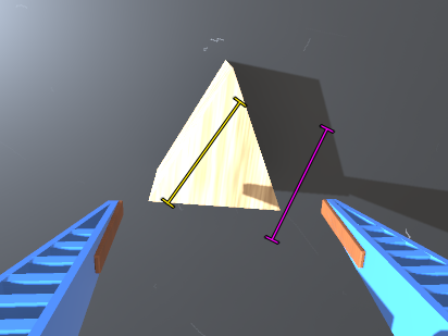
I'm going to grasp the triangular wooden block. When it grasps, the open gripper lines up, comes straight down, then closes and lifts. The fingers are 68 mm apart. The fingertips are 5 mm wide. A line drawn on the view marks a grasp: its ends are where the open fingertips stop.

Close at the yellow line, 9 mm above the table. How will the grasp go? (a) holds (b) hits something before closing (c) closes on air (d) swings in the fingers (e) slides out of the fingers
b
